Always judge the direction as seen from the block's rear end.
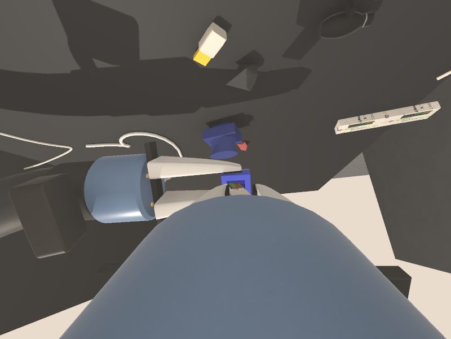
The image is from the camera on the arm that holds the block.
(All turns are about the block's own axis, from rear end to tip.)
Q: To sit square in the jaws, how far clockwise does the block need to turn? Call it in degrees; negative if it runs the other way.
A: 0
